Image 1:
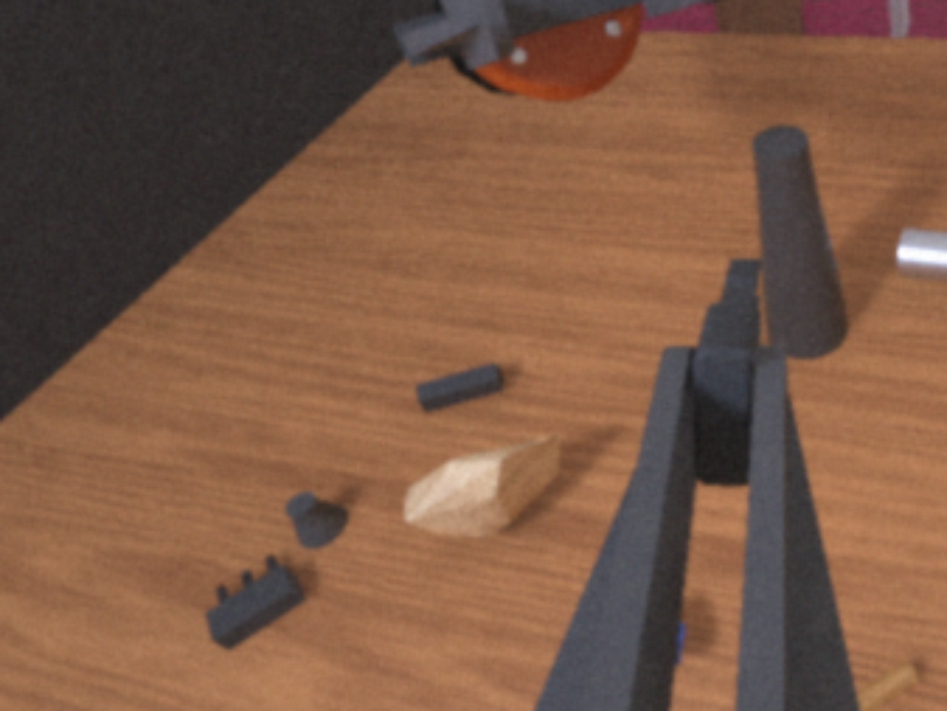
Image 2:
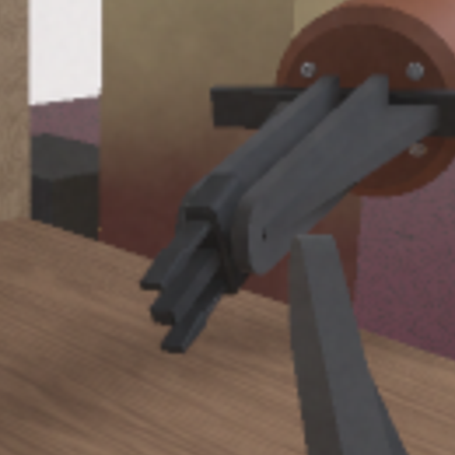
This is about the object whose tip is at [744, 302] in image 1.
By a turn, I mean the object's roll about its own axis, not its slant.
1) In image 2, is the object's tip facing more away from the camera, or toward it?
Toward
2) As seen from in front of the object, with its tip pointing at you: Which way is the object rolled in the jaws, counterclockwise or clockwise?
Counterclockwise
